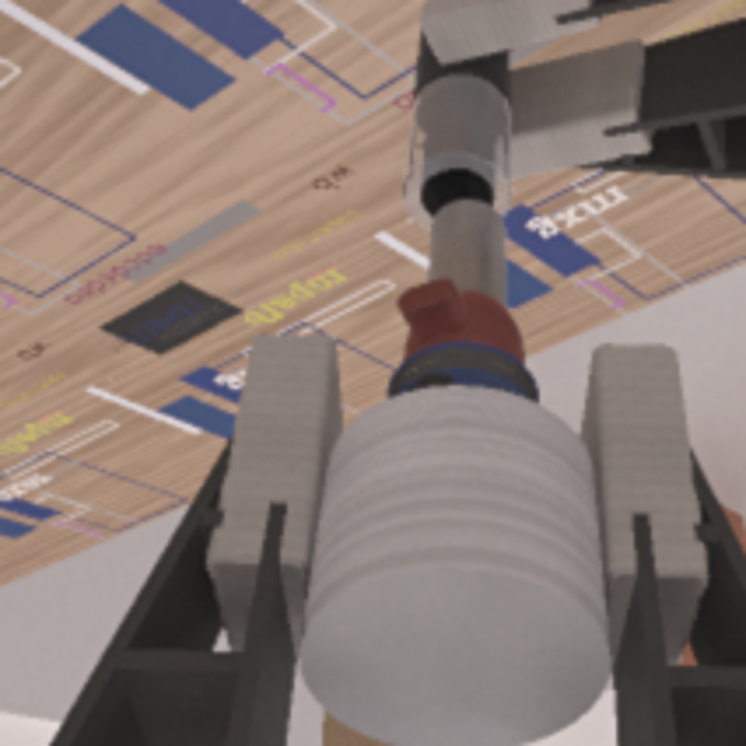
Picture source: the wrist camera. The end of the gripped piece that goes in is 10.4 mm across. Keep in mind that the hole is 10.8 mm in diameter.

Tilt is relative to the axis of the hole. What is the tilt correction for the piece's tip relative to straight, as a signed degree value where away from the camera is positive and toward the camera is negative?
-3°
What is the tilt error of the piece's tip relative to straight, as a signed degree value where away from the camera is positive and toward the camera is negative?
+3°
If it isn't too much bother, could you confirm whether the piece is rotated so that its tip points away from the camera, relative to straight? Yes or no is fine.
Yes
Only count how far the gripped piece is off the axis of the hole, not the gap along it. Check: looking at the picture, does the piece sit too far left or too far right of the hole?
Too far right
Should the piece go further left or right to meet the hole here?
left
